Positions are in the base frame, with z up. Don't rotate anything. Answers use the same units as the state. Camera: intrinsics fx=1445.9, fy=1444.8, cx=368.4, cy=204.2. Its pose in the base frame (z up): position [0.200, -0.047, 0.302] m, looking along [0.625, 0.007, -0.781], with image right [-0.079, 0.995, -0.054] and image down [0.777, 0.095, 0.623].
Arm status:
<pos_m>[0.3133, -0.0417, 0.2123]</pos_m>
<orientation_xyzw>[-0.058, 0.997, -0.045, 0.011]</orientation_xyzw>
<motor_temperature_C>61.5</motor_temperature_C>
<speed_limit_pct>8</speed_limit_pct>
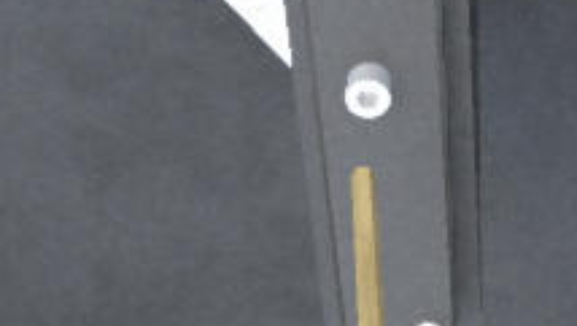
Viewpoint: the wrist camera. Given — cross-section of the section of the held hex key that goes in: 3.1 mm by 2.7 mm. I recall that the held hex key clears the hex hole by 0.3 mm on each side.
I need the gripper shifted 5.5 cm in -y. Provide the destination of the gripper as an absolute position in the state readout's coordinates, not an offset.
[0.3133, -0.0967, 0.2123]
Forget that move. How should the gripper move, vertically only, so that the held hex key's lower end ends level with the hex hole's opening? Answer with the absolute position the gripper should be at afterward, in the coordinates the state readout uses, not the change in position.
[0.3133, -0.0417, 0.1882]
